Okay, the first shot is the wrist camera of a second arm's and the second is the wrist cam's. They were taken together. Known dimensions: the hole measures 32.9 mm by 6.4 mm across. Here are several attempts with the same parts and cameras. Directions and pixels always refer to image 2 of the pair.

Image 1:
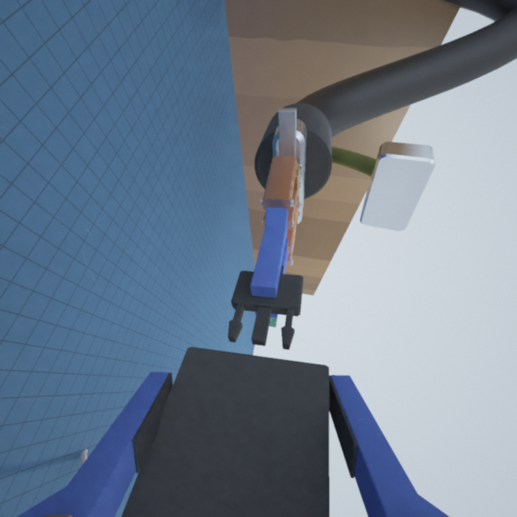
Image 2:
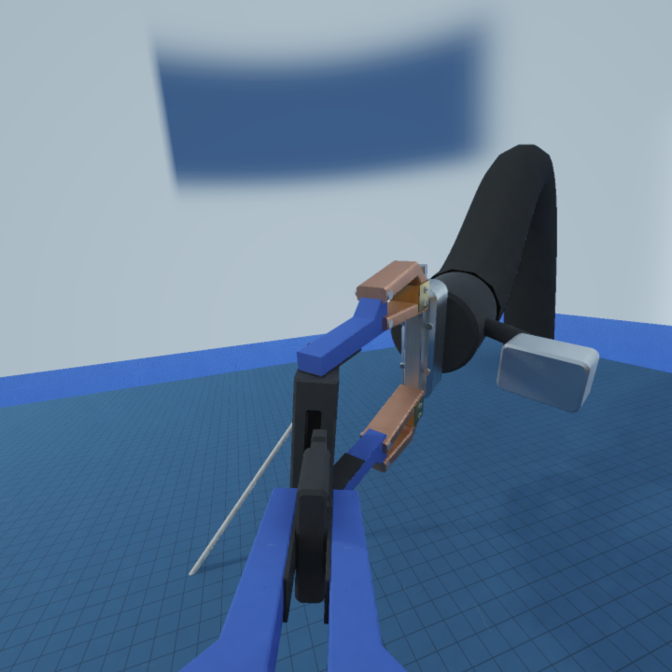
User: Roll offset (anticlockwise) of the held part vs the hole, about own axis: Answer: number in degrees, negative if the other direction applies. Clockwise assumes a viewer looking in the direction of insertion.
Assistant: 1

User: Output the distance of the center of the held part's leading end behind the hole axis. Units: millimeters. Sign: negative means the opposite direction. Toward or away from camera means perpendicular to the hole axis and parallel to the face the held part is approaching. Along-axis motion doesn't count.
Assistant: 1.8

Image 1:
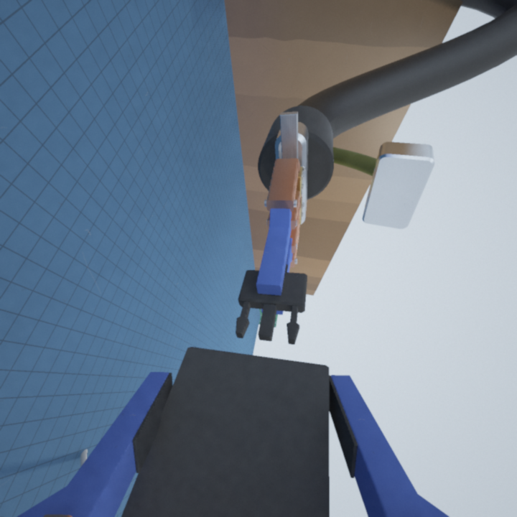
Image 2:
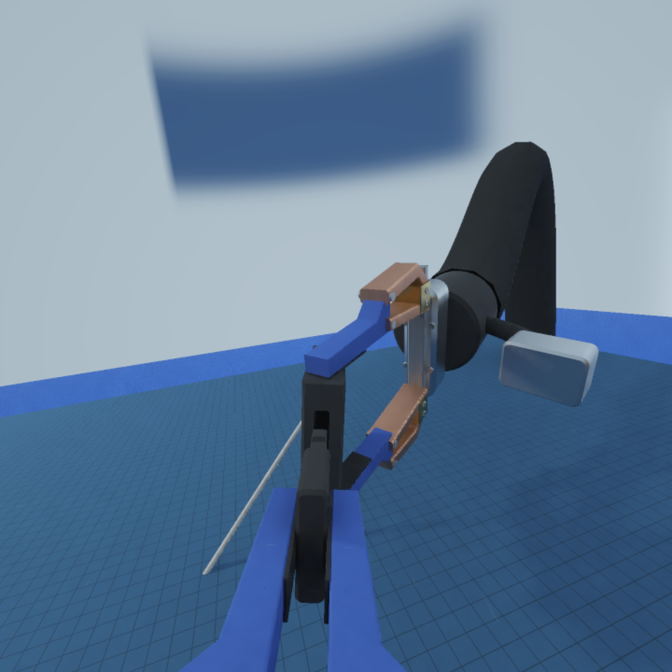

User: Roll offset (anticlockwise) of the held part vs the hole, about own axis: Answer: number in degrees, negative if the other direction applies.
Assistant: 0

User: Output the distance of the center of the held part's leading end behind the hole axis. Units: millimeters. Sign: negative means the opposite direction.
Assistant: 0.0

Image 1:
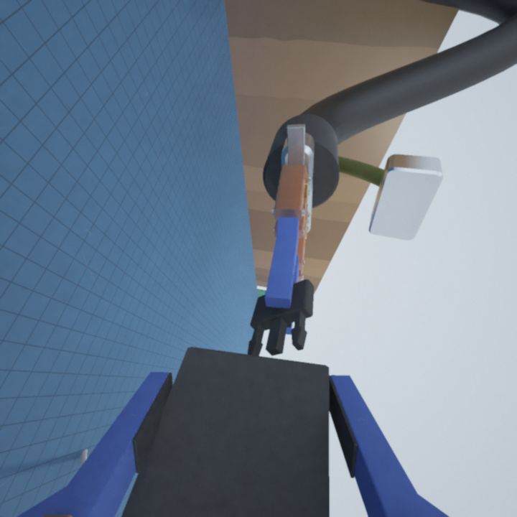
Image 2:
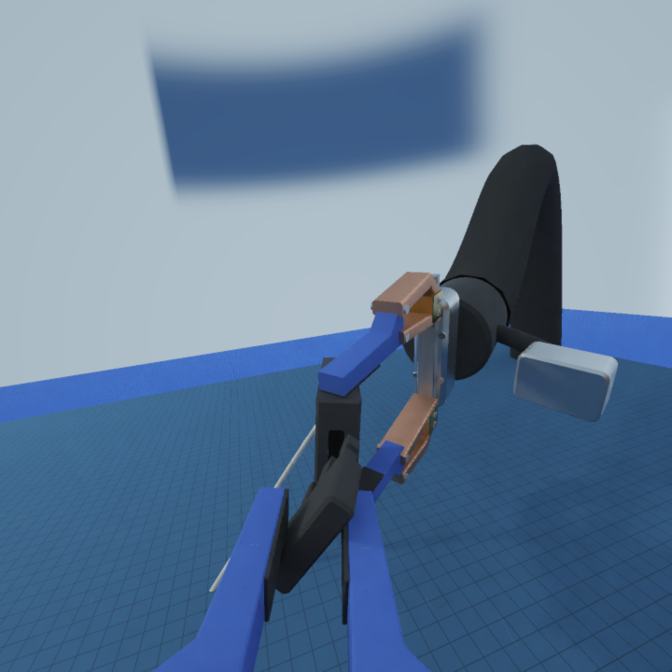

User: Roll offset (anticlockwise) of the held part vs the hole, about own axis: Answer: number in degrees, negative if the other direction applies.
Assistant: -31

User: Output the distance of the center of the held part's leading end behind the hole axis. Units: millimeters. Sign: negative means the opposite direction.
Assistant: -5.2

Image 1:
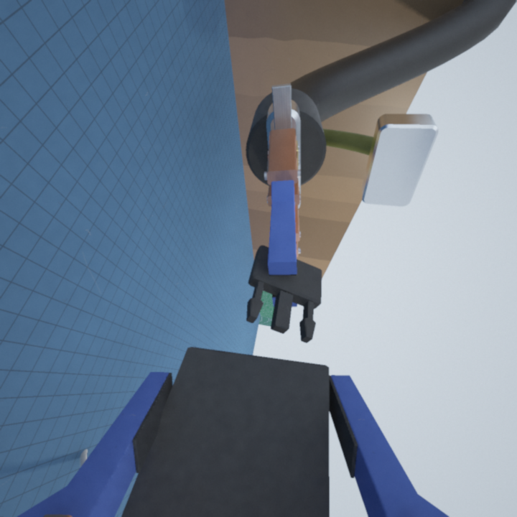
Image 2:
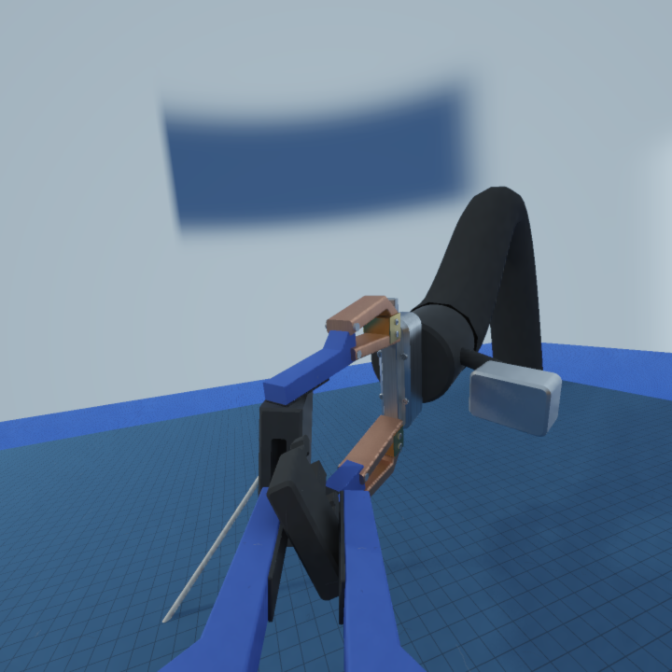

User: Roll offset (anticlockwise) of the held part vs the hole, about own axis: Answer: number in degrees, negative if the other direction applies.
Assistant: 28

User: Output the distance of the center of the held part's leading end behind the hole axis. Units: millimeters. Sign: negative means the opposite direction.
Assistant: -11.5

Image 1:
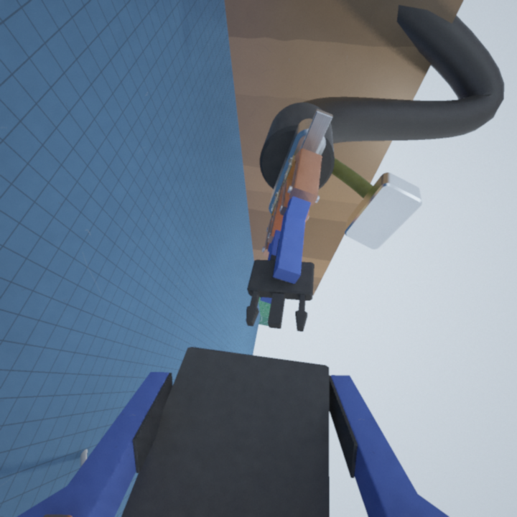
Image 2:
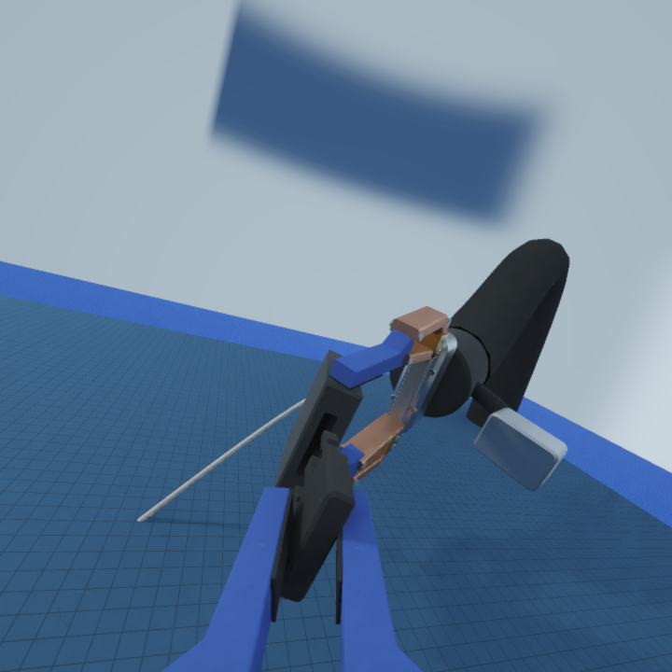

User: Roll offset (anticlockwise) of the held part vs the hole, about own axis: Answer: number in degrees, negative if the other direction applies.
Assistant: -1

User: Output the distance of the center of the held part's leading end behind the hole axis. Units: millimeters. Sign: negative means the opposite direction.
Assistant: -3.6

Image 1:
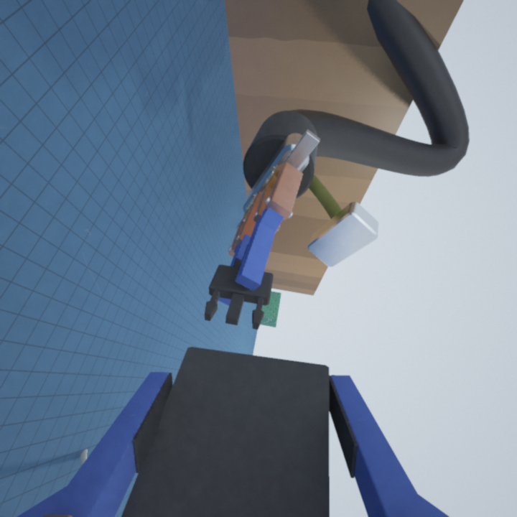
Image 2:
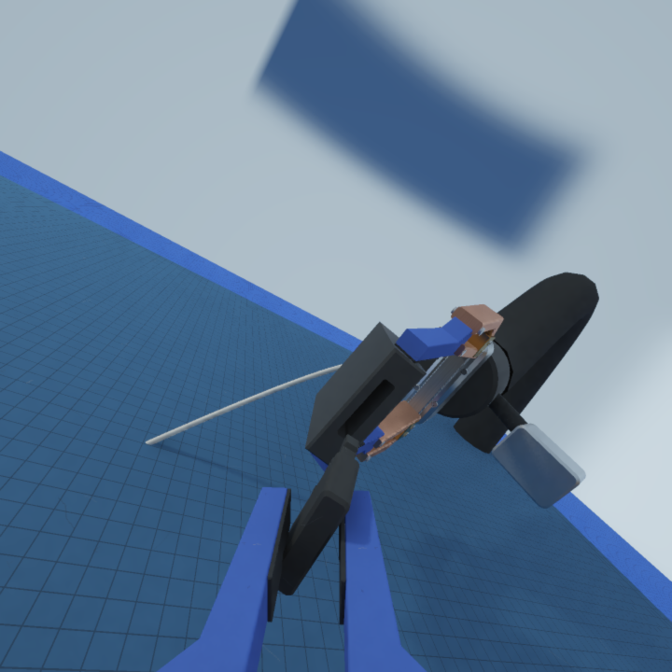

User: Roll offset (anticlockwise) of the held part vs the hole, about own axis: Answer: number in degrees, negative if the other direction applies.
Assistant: 11

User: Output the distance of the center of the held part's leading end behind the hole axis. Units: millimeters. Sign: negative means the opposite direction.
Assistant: 13.7
